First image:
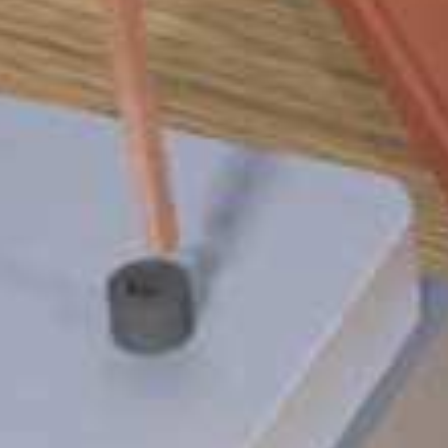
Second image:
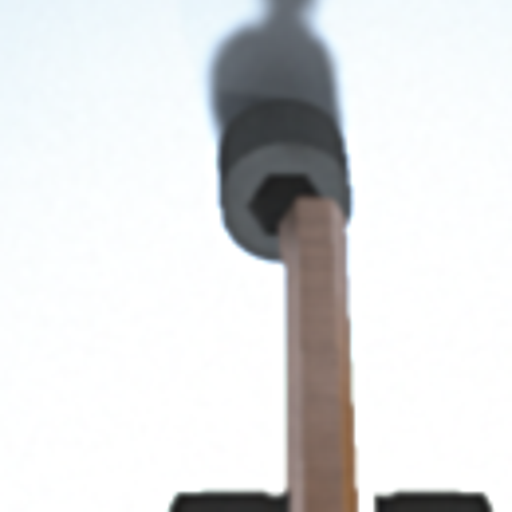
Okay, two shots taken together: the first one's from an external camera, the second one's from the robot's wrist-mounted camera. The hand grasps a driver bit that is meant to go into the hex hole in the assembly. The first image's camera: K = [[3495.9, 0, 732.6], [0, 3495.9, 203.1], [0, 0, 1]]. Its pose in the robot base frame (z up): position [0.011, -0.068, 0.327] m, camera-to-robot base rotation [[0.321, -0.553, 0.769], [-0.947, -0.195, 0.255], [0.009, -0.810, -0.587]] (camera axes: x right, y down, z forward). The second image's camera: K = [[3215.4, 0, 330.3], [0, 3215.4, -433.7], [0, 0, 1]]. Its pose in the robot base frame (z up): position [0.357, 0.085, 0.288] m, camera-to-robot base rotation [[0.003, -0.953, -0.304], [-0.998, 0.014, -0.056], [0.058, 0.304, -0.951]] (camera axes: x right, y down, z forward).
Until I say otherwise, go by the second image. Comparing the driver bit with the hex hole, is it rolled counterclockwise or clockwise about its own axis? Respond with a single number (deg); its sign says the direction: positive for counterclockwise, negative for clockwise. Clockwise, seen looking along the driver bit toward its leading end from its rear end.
0
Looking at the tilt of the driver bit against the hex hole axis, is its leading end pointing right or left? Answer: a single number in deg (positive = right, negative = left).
+2
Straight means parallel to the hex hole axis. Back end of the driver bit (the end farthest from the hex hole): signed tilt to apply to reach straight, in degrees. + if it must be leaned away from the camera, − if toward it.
-2°
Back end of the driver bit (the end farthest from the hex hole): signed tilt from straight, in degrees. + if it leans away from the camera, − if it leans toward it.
2°
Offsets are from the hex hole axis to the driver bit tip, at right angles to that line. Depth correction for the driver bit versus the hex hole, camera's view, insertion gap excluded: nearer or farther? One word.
farther
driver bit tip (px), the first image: (162, 246)
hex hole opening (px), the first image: (147, 283)
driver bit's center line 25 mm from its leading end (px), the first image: (127, 41)
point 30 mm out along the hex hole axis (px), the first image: (120, 35)
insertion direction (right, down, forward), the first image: [-0.01, 0.81, 0.59]
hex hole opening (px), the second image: (286, 205)
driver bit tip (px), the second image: (314, 222)
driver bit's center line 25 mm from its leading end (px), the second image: (321, 471)
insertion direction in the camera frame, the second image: [-0.06, -0.30, 0.95]
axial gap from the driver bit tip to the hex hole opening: 4.2 mm
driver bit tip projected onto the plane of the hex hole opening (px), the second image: (311, 187)
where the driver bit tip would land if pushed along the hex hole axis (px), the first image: (166, 280)
